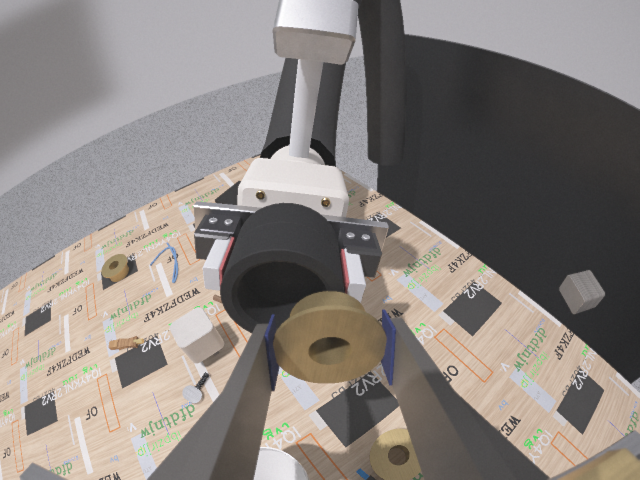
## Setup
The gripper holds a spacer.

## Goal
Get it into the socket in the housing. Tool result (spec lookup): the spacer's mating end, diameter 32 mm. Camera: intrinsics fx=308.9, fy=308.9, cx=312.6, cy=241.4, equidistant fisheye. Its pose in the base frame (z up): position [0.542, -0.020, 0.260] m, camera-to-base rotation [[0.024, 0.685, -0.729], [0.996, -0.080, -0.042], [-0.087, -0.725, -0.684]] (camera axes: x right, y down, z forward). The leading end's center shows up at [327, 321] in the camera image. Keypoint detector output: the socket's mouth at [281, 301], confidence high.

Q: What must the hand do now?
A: Tilt the spacer's tail end 3.1° farther from the camera, pivoting on its leading end. Shift the spacer 19.1 mm left and 7.1 mm closer to the camera. Then push it straight in.

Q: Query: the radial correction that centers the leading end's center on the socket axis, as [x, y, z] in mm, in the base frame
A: [-1.8, -18.1, 9.2]

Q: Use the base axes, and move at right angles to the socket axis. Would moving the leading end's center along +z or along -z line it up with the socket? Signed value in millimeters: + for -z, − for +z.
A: -9.2

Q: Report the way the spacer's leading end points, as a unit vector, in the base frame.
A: [-0.97, -0.01, -0.24]

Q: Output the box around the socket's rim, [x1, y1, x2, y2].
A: [236, 264, 327, 332]

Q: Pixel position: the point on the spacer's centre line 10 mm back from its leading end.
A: [329, 338]

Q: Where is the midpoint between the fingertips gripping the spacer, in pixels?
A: [329, 339]

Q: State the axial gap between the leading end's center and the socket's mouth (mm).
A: 3.6

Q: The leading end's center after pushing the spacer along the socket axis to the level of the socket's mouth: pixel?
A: [327, 315]
